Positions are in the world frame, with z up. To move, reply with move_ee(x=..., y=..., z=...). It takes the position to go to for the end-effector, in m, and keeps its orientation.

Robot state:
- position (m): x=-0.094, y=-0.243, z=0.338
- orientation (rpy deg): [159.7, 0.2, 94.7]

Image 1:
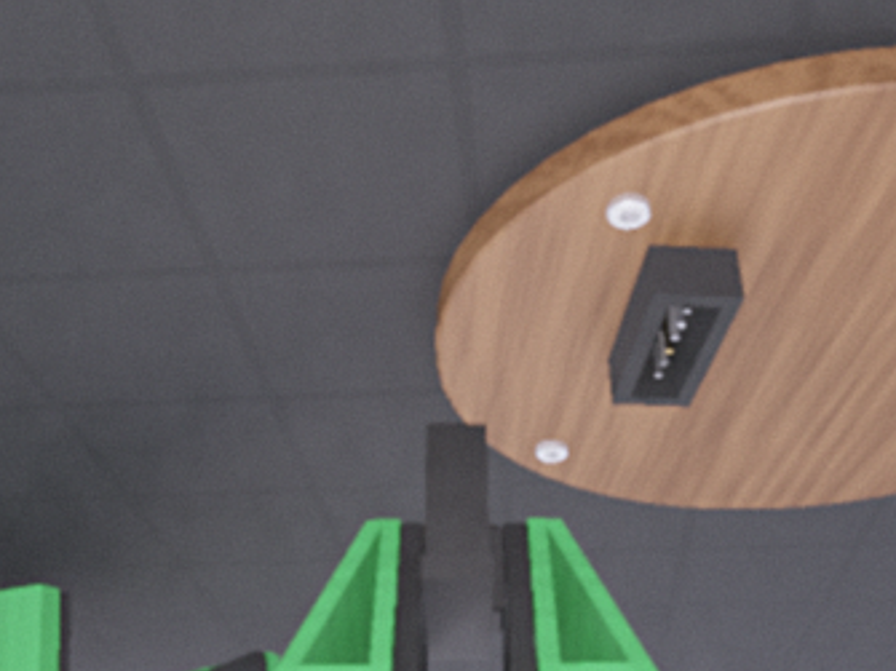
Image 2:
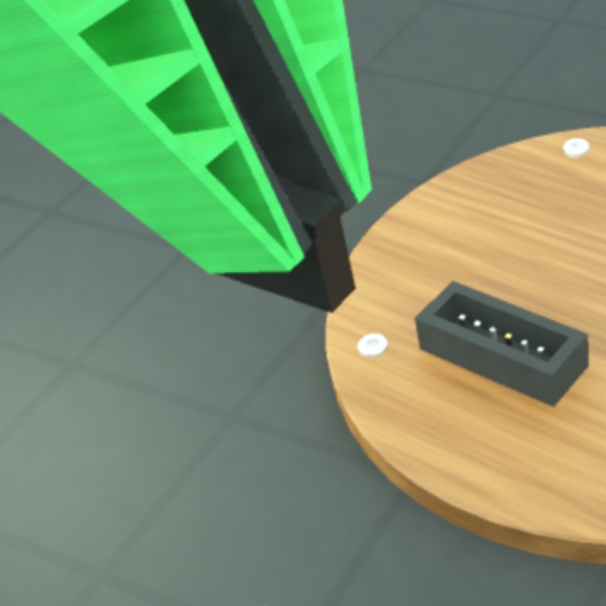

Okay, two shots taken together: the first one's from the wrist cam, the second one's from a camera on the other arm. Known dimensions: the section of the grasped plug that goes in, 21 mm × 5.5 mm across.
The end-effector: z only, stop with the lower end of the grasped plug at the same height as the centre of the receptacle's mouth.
move_ee(x=-0.094, y=-0.243, z=0.314)
